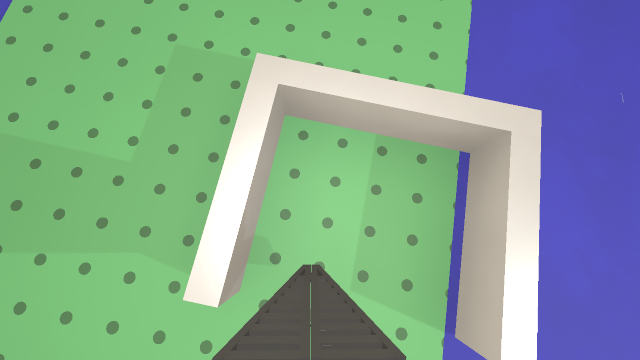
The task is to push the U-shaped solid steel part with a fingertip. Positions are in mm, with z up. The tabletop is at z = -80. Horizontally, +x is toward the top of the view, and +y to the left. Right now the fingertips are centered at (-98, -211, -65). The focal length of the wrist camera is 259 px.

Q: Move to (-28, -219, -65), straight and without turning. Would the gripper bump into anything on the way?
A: No.

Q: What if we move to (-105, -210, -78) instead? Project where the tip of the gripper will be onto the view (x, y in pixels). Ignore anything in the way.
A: (309, 285)

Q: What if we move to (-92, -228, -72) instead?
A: (343, 261)

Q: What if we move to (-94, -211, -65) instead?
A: (311, 266)

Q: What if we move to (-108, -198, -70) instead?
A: (285, 294)

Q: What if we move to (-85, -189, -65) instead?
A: (269, 248)

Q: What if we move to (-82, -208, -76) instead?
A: (305, 242)
